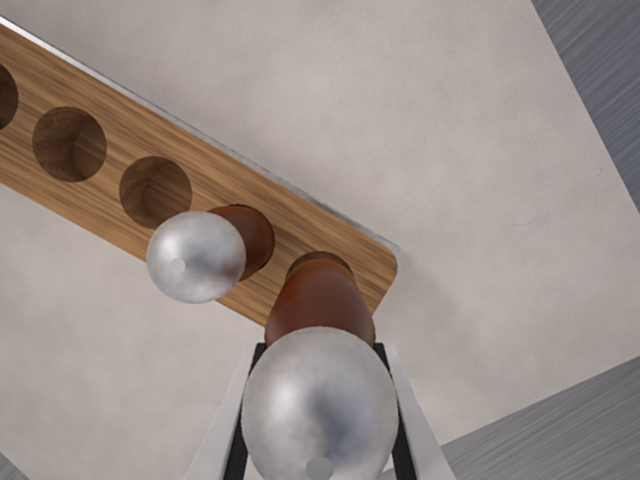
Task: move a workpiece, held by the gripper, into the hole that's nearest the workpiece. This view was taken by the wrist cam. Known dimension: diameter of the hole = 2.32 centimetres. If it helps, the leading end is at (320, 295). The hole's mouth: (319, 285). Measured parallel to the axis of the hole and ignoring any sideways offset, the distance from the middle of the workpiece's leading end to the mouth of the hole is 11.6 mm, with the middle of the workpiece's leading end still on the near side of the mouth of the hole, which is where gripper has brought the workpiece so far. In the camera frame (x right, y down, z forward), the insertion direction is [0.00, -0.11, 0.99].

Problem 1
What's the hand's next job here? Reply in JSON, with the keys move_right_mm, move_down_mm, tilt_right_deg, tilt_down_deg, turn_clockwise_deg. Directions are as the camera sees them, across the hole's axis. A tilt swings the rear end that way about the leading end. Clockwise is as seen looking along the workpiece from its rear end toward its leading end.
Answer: {"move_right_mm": -0.1, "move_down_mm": 0.1, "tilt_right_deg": 0, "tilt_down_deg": 0, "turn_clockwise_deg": 0}

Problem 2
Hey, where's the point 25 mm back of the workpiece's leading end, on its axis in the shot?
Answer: (320, 330)

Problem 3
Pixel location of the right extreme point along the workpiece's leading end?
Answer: (356, 295)

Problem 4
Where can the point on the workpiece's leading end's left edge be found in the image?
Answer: (283, 295)

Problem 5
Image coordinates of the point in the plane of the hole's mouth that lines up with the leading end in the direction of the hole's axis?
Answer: (320, 285)
